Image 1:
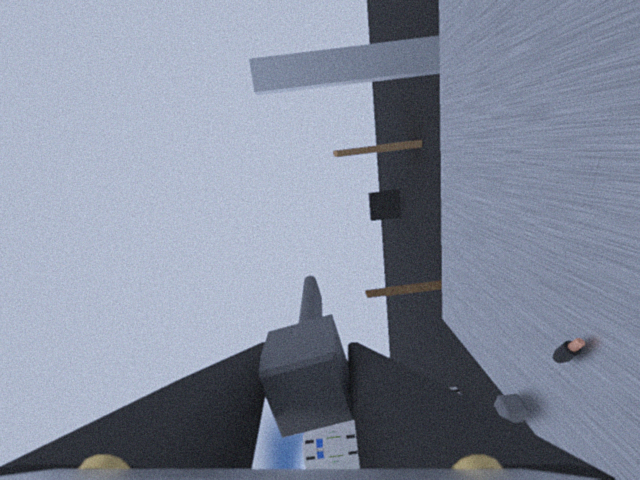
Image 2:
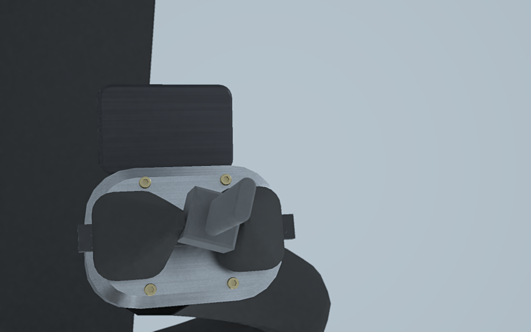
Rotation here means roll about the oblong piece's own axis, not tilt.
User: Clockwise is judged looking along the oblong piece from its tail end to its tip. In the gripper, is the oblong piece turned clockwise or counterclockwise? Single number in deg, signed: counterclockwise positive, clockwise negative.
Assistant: 17
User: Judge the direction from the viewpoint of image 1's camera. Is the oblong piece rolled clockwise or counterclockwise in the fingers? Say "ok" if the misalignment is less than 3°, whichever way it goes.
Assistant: counterclockwise
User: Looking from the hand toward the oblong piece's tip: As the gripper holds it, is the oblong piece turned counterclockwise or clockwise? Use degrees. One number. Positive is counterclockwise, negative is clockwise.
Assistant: 17
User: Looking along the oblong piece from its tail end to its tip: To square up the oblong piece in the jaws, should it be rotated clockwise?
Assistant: yes
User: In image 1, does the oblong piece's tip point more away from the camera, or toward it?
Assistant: away
